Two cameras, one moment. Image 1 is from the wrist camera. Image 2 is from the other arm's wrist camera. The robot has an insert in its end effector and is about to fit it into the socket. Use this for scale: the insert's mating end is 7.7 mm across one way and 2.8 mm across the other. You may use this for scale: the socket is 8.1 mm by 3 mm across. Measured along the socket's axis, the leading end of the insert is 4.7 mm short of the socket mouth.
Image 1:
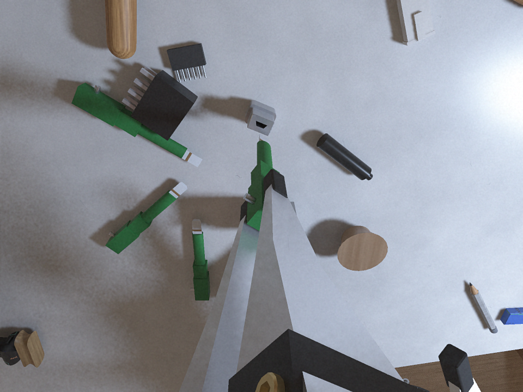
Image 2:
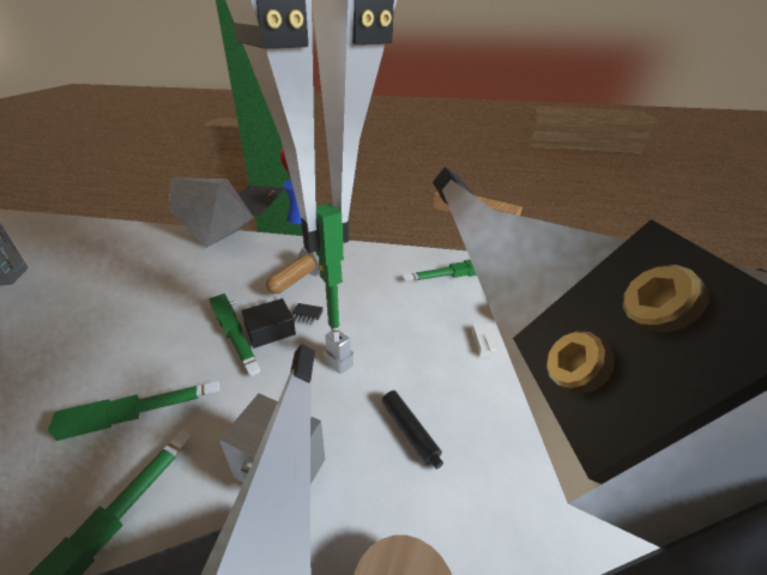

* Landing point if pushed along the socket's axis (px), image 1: (263, 135)
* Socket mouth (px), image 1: (260, 125)
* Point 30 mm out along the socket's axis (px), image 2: (335, 301)
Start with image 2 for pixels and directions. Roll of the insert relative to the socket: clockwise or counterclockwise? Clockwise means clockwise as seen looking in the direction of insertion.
Clockwise
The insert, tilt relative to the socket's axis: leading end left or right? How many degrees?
0 deg
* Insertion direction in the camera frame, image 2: [-0.01, 0.81, 0.59]
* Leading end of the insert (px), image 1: (263, 138)
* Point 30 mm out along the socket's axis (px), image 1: (261, 142)
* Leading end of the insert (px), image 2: (334, 338)
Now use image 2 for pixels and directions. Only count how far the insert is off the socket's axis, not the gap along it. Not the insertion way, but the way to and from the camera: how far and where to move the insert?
7.1 mm farther from the camera
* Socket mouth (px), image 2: (337, 336)
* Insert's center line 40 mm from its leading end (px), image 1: (264, 165)
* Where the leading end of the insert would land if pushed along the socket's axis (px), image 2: (335, 343)
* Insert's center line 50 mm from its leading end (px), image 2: (330, 276)
